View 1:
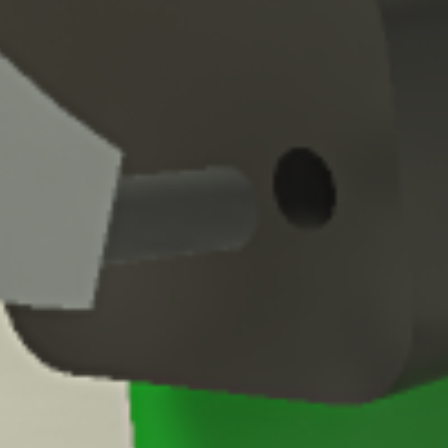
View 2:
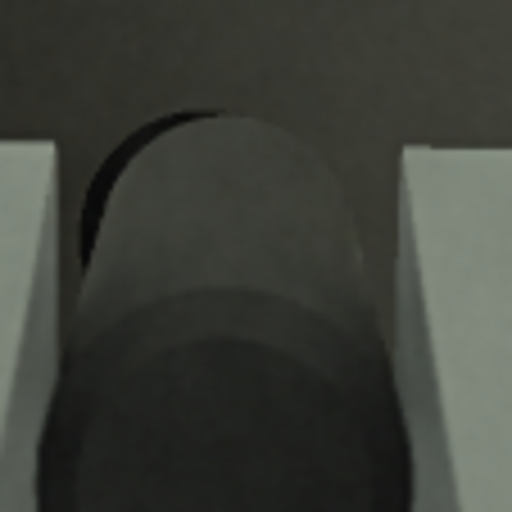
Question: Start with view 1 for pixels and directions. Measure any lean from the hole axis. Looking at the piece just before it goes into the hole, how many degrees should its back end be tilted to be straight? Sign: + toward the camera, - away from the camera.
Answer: -6°
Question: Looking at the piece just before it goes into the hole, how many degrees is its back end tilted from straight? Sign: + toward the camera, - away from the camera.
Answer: +6°
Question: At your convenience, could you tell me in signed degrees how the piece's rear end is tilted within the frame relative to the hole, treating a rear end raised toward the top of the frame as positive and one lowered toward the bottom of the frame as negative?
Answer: +5°
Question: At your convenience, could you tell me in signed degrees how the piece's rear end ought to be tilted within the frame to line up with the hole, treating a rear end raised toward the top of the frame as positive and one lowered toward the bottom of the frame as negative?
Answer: -5°
